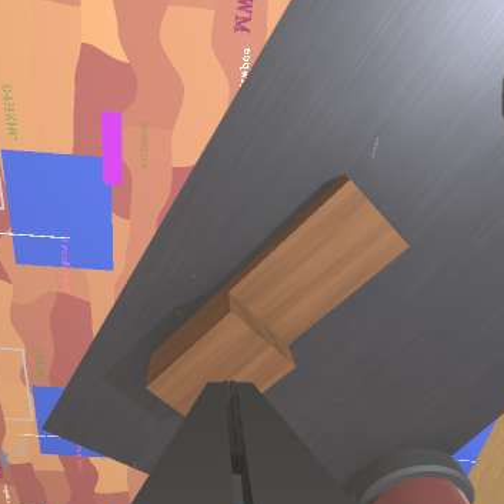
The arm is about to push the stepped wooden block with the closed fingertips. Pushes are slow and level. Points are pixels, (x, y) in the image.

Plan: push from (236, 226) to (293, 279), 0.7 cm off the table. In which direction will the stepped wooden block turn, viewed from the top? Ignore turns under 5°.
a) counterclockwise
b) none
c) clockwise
c
